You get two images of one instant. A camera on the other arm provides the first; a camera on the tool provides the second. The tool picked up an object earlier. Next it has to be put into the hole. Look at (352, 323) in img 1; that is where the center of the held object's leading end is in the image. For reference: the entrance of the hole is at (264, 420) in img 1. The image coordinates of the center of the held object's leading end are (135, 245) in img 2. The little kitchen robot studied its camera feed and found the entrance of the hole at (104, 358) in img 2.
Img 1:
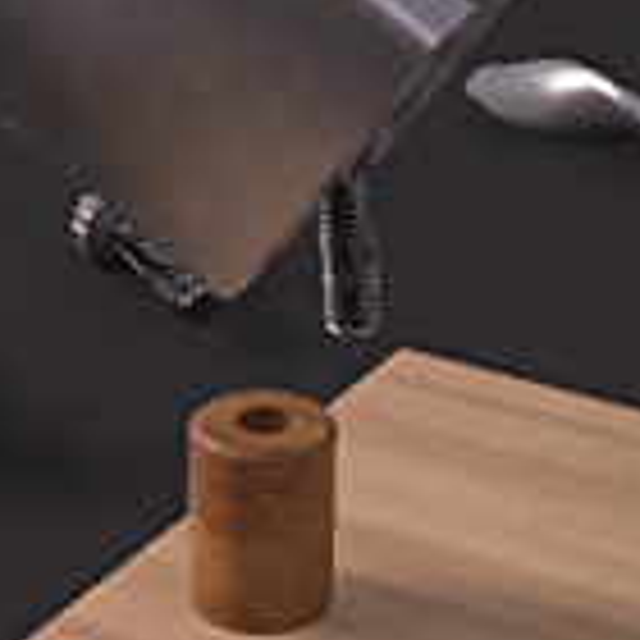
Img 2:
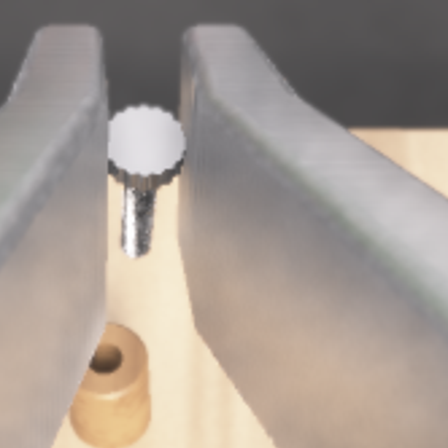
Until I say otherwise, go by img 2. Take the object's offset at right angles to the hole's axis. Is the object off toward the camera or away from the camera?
away from the camera
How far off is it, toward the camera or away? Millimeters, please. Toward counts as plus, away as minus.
-6.8 mm
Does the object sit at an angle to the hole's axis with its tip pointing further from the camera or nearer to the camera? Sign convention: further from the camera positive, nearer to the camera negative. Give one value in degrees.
2
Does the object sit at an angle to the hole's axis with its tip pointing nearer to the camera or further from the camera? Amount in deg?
2° further
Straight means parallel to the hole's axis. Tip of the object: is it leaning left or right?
Left.
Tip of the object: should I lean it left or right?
Right.
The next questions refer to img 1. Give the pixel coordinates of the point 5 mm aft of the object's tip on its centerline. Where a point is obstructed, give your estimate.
(349, 240)
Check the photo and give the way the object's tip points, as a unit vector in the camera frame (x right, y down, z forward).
[0.04, 0.89, 0.45]
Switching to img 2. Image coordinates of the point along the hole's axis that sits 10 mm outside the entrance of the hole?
(99, 306)
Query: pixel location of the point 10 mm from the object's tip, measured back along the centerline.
(140, 189)
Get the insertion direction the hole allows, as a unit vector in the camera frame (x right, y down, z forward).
[0.07, 0.58, 0.81]
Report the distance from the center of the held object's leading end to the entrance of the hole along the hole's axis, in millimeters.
9.2
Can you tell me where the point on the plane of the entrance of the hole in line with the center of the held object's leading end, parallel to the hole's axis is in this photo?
(138, 294)
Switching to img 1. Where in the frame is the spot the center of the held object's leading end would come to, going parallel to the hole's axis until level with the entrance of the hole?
(347, 473)
